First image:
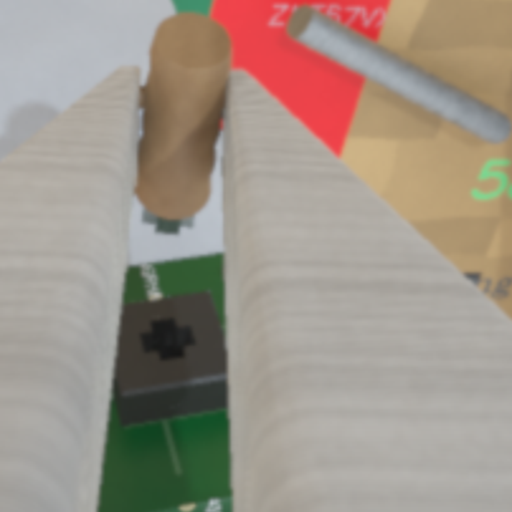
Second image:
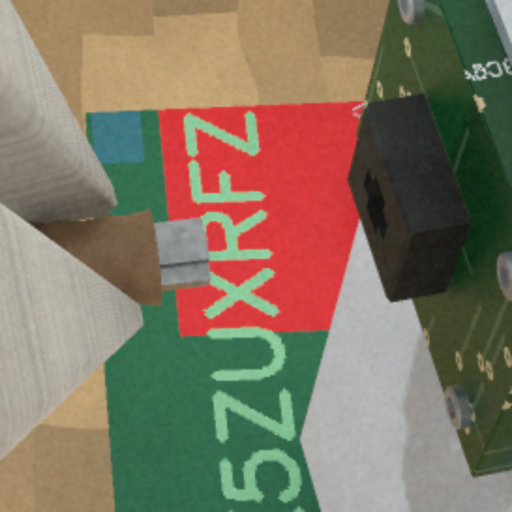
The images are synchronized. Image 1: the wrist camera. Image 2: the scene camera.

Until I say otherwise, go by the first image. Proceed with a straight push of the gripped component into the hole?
No. Tilt the gripped component's back end 4° left and 4° to the near side, pivoting on its tip. Roll it 14° counterclockwise, as seen from its back end. Shift the gripped component 1 mm right and 4 mm to the near side. Then guide it straight in.
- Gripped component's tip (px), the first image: (167, 218)
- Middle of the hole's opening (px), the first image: (167, 339)
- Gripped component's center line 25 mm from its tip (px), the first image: (192, 43)
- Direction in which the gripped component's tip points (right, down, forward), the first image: [-0.13, 0.86, 0.50]
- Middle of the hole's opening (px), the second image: (375, 204)
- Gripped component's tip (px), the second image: (205, 251)
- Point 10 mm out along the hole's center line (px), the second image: (276, 222)
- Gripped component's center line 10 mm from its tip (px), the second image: (105, 263)
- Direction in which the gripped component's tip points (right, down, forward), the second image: [0.99, -0.12, 0.00]
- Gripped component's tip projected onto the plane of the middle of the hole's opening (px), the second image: (369, 221)
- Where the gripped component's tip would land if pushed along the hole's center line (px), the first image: (163, 314)
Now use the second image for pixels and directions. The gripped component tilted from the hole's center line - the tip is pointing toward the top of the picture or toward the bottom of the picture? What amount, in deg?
Down, 4°
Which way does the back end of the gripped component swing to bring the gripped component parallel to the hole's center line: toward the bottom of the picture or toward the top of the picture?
Down
